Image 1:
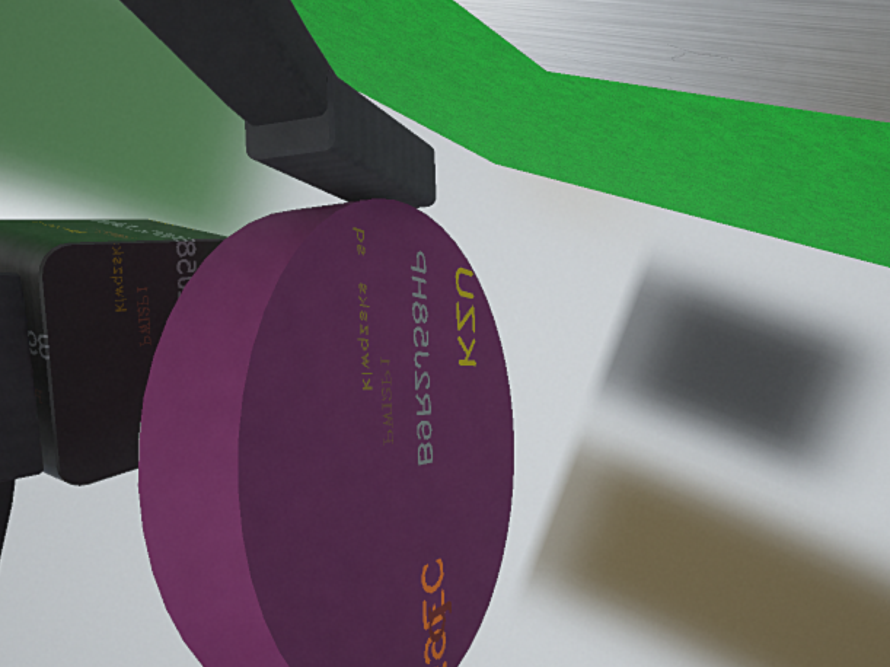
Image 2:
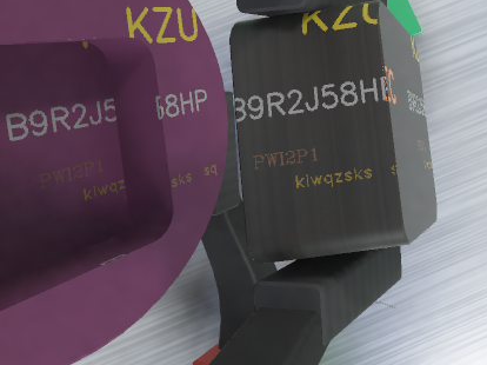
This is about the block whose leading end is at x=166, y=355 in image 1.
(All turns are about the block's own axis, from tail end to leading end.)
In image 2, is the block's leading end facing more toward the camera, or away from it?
Away

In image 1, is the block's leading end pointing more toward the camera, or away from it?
Toward

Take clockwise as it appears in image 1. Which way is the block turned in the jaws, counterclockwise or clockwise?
Counterclockwise

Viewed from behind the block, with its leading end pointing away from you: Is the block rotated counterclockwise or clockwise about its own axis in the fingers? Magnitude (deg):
Clockwise, 8°

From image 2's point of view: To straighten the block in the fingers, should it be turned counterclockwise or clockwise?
Counterclockwise
